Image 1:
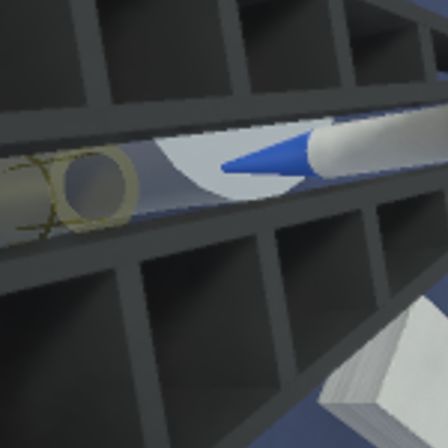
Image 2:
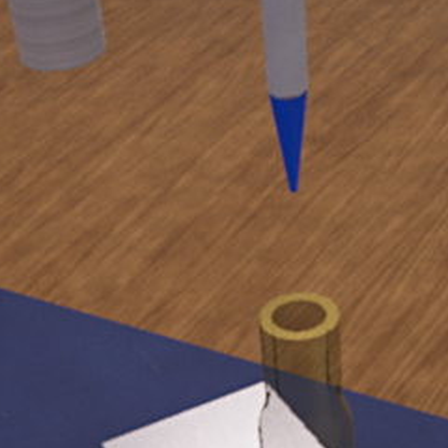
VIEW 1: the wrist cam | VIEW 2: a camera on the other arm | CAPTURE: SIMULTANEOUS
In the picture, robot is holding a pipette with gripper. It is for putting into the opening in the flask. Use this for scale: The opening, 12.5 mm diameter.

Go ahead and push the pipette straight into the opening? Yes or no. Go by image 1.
Yes. It's lined up and straight, so guide it straight in.
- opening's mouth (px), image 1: (95, 186)
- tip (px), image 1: (224, 168)
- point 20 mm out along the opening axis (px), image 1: (168, 175)
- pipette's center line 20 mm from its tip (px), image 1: (312, 154)
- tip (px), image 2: (293, 190)
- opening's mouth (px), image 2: (298, 315)
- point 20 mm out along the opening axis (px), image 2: (294, 240)
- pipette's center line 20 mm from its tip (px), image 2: (288, 101)
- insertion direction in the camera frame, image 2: [0.13, 0.76, 0.63]
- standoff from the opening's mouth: 32.7 mm
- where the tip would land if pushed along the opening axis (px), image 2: (300, 318)
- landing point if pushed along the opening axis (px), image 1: (101, 187)
